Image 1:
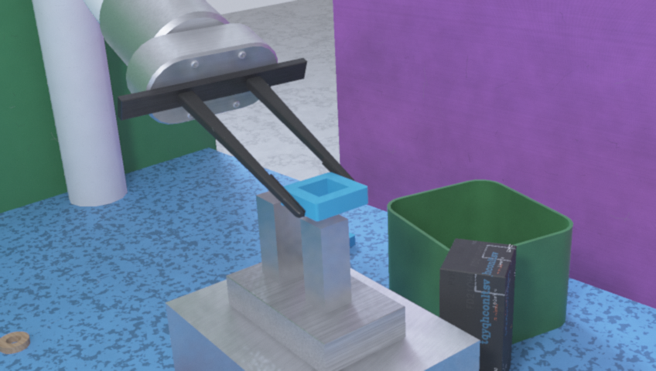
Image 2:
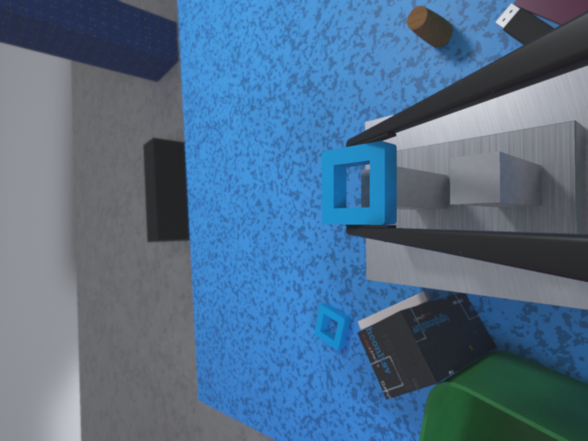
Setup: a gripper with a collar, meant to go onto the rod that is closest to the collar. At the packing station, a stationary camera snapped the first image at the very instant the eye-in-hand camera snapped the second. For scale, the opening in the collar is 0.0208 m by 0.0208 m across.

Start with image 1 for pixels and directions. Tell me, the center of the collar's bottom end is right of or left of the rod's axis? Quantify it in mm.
Right, 0.6 mm
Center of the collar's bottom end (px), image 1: [324, 204]
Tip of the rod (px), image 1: [324, 218]
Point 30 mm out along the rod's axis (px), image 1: [321, 169]
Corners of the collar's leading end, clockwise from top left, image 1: [279, 204], [330, 187], [369, 203], [317, 222]
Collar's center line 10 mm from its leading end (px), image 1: [323, 187]
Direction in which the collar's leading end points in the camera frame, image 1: [0.07, 0.94, 0.34]
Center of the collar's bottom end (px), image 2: [363, 186]
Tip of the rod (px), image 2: [376, 187]
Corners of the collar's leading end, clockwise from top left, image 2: [334, 154], [397, 143], [397, 224], [334, 223]
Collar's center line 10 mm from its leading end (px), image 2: [350, 185]
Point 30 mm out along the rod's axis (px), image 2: [336, 183]
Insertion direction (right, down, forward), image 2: [0.74, 0.00, 0.67]
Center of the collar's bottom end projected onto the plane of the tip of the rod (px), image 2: [375, 187]
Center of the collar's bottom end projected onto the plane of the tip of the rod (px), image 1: [325, 219]

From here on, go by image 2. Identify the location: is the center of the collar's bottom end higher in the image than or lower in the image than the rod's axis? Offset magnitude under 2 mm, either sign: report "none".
none
